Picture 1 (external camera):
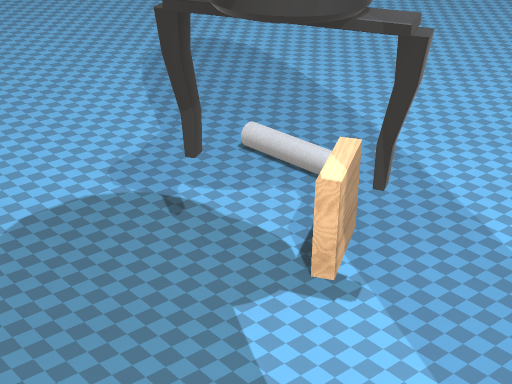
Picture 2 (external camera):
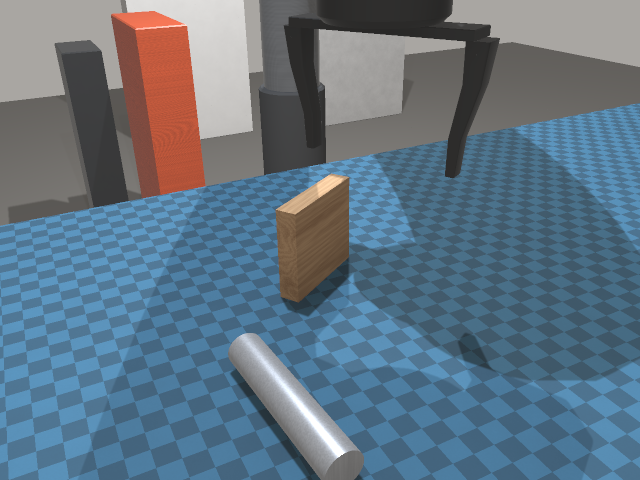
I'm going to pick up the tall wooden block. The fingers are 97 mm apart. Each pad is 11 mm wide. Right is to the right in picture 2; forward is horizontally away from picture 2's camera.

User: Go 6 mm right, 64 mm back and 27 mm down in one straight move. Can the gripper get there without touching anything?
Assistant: No.
